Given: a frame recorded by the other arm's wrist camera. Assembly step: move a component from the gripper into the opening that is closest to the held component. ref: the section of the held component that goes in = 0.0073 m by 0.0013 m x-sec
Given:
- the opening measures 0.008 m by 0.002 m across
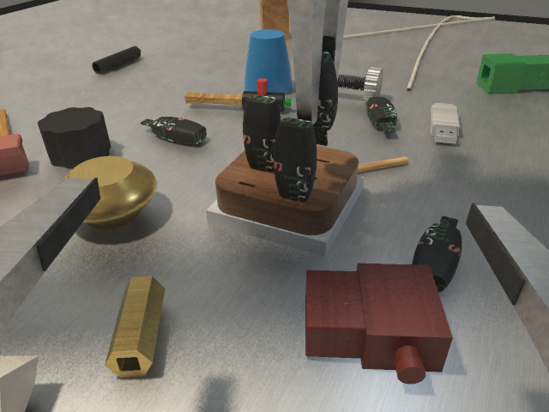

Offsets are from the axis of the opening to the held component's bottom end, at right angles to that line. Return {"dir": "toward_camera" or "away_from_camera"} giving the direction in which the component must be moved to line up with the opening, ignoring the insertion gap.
{"dir": "away_from_camera"}
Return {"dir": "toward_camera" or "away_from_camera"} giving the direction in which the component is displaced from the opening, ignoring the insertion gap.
{"dir": "toward_camera"}
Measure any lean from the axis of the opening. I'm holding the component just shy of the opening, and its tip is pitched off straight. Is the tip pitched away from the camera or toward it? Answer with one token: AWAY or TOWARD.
AWAY
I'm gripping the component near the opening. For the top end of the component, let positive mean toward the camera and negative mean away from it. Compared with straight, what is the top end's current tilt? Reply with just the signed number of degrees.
15
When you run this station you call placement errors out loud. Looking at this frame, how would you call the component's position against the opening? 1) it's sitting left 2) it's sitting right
1
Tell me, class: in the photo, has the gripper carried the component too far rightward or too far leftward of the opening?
It has carried it too far leftward.
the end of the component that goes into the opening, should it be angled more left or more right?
left
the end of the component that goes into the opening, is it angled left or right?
right
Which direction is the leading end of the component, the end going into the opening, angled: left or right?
right
